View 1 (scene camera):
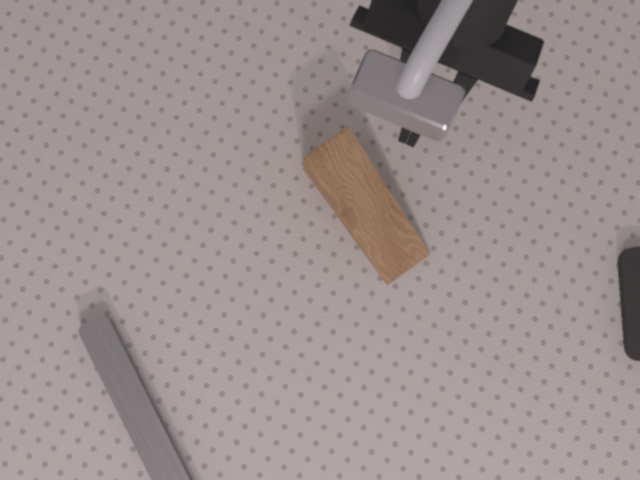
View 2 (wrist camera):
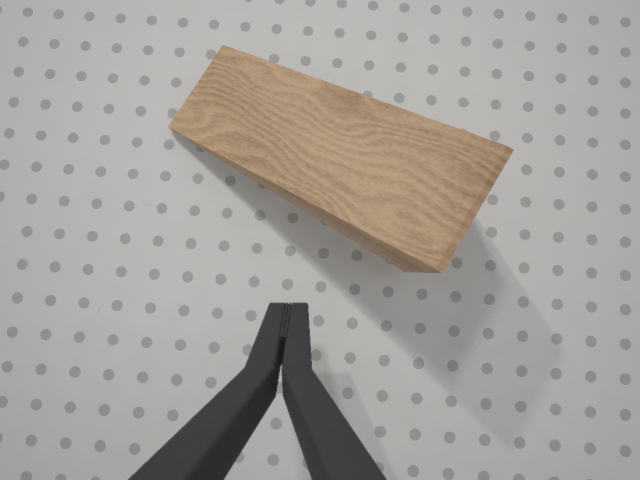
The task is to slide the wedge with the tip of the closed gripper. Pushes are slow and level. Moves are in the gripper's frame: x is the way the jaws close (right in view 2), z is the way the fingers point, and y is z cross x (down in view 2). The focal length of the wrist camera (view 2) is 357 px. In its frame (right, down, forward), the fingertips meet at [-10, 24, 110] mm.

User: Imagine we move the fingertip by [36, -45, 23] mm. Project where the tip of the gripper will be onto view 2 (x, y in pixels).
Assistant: [402, 158]

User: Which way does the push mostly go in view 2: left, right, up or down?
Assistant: up

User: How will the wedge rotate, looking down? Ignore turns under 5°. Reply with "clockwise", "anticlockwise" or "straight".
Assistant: anticlockwise
